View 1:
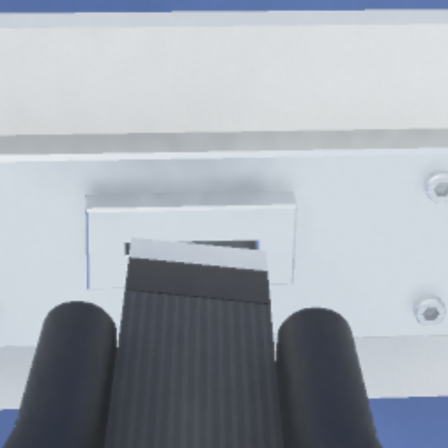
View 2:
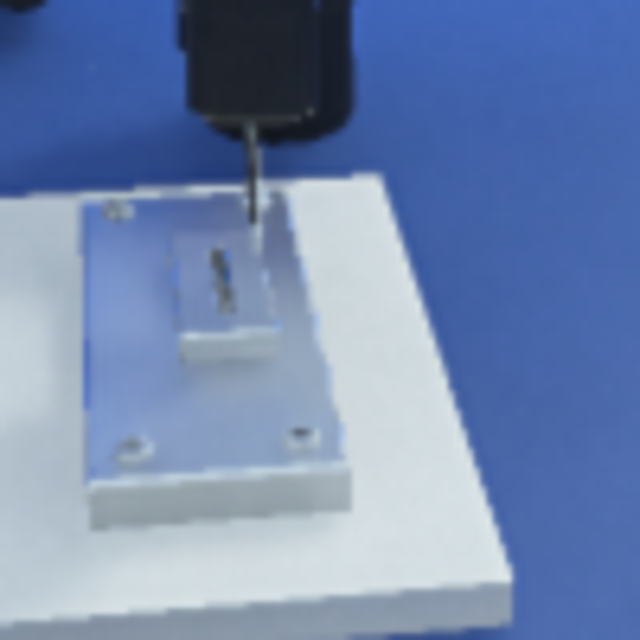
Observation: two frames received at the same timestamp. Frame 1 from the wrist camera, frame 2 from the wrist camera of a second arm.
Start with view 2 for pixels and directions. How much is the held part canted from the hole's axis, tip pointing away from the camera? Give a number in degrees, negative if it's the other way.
-4
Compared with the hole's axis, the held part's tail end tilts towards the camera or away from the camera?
away
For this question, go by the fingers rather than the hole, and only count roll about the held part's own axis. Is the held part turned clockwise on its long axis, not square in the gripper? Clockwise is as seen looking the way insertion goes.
yes
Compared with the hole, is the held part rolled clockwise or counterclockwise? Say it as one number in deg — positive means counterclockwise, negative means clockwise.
-5
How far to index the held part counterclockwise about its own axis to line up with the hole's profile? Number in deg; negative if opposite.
5
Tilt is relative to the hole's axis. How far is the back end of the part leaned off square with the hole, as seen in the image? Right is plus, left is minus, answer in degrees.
-4°
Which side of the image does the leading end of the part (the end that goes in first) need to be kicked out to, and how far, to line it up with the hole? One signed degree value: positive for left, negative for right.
4°
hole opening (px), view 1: x=191, y=248
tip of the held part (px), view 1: x=198, y=247
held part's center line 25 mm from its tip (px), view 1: x=195, y=396
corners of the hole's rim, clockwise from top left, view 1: x=125, y=244, x=257, y=241, x=256, y=253, x=125, y=256
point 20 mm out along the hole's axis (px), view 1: x=201, y=345
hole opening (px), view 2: x=221, y=279
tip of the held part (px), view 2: x=258, y=226
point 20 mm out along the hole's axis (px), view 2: x=215, y=144
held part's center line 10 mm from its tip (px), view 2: x=251, y=156
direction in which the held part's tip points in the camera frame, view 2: [0.08, 0.88, 0.48]
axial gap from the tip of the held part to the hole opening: 7.8 mm
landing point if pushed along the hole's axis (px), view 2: x=260, y=278
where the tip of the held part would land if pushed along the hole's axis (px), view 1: x=194, y=215
